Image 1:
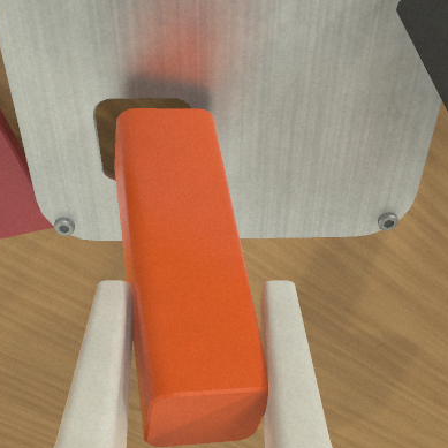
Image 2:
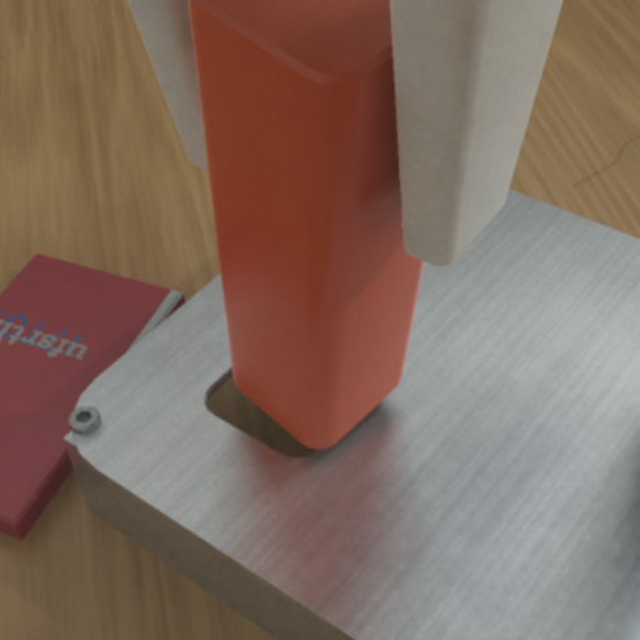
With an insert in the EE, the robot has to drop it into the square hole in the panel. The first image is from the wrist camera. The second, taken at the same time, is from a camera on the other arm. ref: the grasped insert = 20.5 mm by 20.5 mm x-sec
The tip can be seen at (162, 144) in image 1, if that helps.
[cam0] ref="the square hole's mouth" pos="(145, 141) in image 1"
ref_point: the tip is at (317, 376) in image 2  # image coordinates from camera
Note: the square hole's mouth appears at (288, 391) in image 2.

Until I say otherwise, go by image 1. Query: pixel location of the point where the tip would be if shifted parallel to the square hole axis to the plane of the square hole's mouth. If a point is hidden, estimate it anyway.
(163, 133)

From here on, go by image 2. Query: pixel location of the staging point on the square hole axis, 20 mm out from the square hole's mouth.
(286, 294)

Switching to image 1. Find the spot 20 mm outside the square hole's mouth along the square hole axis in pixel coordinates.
(142, 200)

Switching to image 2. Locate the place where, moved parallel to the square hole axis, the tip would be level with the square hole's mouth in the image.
(316, 394)

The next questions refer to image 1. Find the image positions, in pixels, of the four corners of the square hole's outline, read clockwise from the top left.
(92, 100), (192, 98), (194, 178), (103, 180)

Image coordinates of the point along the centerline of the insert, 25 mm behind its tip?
(177, 234)

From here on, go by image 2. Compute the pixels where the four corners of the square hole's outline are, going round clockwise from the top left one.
(195, 402), (276, 327), (380, 380), (302, 464)

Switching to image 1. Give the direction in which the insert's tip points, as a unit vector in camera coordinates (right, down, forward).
[-0.15, -0.85, 0.51]

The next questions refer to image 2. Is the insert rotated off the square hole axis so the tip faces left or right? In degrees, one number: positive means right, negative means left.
-1

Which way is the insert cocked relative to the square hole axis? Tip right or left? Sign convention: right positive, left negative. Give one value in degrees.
-1

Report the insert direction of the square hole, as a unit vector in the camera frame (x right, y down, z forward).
[0.05, 0.59, 0.80]

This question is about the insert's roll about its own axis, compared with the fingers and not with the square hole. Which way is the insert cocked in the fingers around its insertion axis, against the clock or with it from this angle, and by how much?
With the clock, 8°

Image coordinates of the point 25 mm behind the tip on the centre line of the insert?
(320, 271)

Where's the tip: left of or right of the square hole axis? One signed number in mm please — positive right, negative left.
+4.5

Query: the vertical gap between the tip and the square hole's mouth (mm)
4.1

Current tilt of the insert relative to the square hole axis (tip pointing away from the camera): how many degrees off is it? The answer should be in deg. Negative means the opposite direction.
+11

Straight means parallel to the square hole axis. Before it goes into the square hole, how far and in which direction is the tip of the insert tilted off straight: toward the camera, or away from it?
11° away from the camera

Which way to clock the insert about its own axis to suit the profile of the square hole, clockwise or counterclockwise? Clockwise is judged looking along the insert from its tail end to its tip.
counterclockwise

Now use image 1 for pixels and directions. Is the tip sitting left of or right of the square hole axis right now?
right
